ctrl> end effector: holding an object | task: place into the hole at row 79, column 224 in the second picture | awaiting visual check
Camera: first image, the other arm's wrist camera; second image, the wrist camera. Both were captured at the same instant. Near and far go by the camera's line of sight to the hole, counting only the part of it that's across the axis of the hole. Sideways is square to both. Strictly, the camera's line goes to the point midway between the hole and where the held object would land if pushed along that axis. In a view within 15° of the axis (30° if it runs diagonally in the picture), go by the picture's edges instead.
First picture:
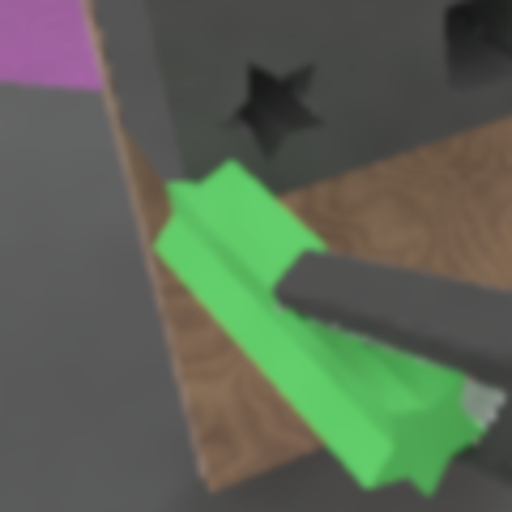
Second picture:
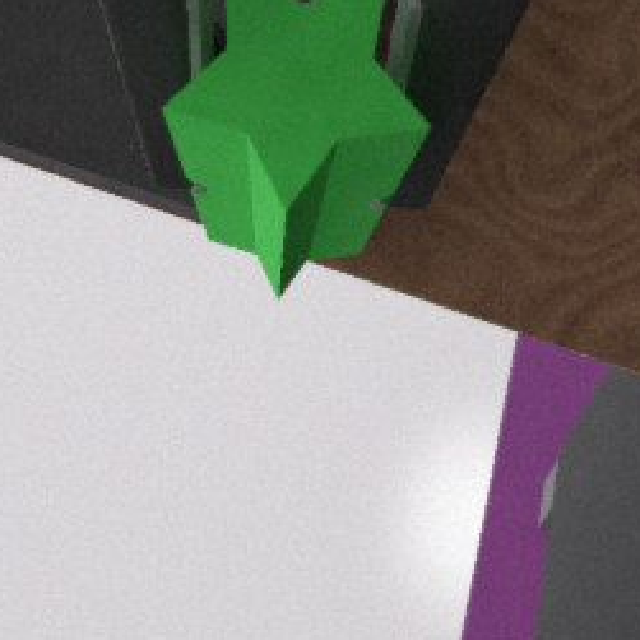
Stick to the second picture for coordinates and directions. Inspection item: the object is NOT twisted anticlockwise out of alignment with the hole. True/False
False

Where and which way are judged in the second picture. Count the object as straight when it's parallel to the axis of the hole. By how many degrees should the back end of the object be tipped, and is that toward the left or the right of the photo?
4°, toward the left.

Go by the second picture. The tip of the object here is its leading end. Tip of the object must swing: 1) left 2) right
2

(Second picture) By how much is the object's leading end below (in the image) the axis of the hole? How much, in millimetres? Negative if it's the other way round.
25.6

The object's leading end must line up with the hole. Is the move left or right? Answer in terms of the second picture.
left

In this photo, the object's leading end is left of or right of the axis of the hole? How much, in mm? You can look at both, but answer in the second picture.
right, 10.1 mm

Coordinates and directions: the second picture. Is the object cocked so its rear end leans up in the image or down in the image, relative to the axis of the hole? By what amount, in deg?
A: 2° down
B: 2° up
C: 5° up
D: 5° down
C
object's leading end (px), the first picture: [204, 213]
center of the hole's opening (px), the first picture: [275, 108]
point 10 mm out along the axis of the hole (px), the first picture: [293, 127]
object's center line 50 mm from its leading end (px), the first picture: [320, 330]
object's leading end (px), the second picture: [284, 223]
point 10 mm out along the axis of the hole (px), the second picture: [217, 67]
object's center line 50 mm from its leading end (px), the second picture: [290, 159]
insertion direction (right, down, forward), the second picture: [0.22, 0.11, 0.97]
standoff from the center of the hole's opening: 2.2 mm
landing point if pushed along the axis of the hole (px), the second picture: [285, 224]
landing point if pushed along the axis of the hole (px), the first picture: [201, 208]

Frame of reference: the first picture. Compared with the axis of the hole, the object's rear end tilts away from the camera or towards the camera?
away

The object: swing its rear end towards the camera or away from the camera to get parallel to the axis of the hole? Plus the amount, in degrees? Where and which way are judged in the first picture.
towards, 4°
